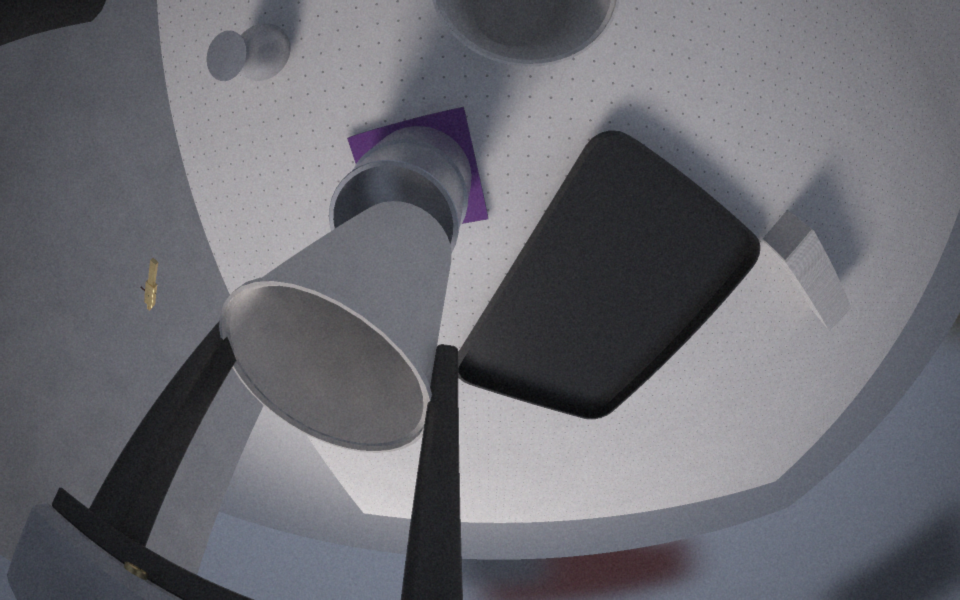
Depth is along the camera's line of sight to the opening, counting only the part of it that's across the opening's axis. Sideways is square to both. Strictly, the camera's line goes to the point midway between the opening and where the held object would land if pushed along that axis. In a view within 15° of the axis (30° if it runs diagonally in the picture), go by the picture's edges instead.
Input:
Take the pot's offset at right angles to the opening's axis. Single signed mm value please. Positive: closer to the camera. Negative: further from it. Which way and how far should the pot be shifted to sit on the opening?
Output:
4.9

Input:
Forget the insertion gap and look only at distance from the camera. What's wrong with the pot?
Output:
Too far from the camera.

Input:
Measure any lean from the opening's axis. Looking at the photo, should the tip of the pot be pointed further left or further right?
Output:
It should be pointed further left.

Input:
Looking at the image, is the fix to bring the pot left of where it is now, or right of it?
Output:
The fix is to bring it left.

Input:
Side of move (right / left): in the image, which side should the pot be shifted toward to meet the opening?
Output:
Left

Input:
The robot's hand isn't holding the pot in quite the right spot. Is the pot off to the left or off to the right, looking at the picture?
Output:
It's off to the right.
